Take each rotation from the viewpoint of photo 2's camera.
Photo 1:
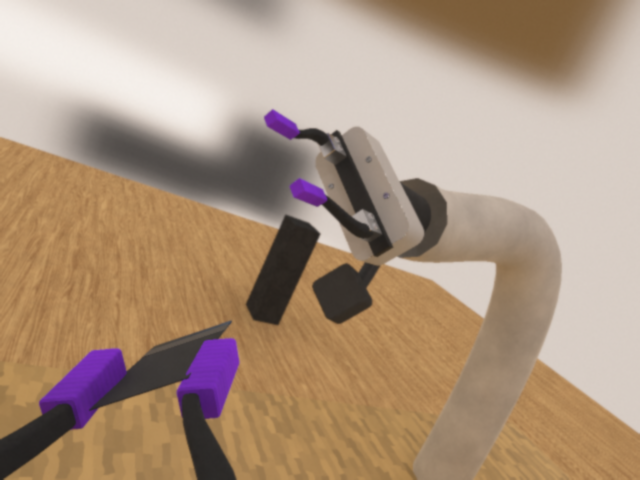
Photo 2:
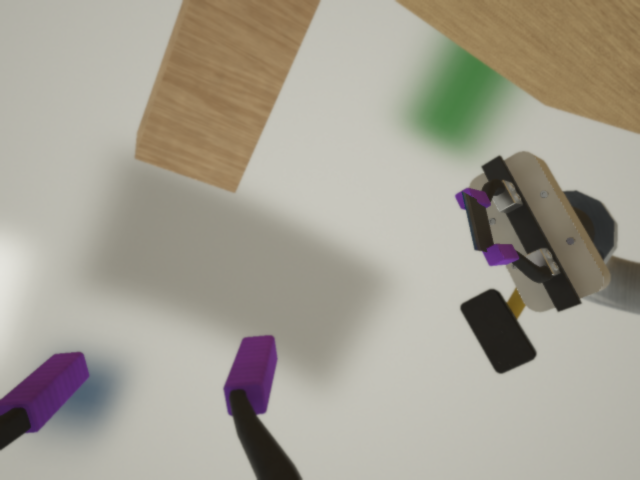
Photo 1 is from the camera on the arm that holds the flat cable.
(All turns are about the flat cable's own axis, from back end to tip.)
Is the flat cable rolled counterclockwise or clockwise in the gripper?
Clockwise
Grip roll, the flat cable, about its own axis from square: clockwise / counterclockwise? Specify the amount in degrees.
Clockwise, 14°
